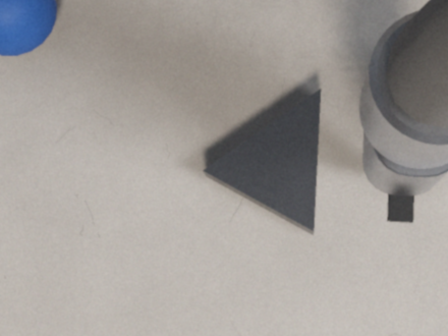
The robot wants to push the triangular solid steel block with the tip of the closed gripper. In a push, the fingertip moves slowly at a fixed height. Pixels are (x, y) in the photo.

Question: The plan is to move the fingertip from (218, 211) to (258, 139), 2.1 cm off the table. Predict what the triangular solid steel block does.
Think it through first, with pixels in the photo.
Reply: In the photo, it goes mostly up.
The center of mass is at (279, 166).
The push's line passes left of the center of mass.
Pushing up, left of the center of mass, turns it clockwise.
Answer: It slides, and turns clockwise by about 40° (seen from above).
